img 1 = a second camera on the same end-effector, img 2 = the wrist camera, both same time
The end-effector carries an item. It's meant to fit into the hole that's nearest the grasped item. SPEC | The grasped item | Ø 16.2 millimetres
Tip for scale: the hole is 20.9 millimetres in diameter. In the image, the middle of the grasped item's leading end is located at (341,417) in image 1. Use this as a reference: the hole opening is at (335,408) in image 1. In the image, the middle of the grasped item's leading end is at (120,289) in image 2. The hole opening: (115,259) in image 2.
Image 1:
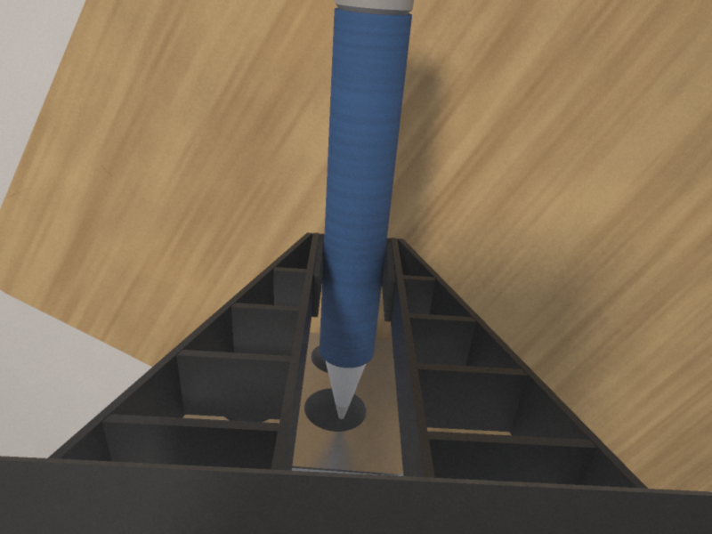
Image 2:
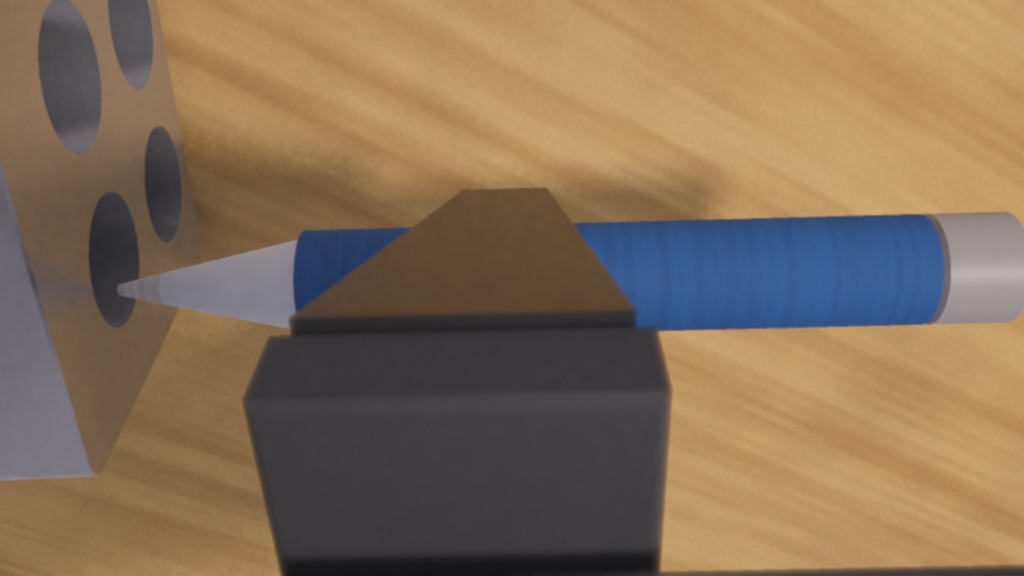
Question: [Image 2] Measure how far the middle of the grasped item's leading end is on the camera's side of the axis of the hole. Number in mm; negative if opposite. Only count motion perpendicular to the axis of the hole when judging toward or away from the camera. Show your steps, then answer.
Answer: Image 2: leading end at (120,289), hole at (115,259)
Image 1: leading end at (341,417), hole at (335,408)
Let g be the gap along the axis, d the offset away from image 2's camera, and s the offset downward in image 2
s ≈ 4.5 mm
In image 2 it looks 0.4 mm out along the axis: 0.94 g + 0.34 d - 0.01 s = 0.4
In image 1 it looks 2.2 mm across the axis (right is positive): 0.44 d + 0.9 s = 2.2
Solving: g = 2.0 mm, d = -4.2 mm
=> +4.2
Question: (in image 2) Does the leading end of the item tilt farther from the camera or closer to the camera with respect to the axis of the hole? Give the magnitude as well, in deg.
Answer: farther, 5 degrees
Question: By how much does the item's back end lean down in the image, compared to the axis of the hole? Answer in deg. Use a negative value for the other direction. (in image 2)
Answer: 0
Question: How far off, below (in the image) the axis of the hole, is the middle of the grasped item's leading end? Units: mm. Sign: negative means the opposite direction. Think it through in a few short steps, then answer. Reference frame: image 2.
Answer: Leading end at (120,289), hole at (115,259)
Gap along the axis ≈ 2.0 mm
Pushed straight in, it lands at (106,290)
Its miss has a component of 30.3 px down in the image
Scale that way ≈ 6.67 px/mm
Offset = 30.3 / 6.67 = 4.5 mm
=> +4.5
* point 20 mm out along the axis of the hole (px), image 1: (341,359)
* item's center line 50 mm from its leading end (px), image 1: (351,285)
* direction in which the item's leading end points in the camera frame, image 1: [-0.07, 0.86, 0.50]
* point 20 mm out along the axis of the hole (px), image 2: (249,256)
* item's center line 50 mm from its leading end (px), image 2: (457,281)
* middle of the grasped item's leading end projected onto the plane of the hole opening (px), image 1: (340,422)
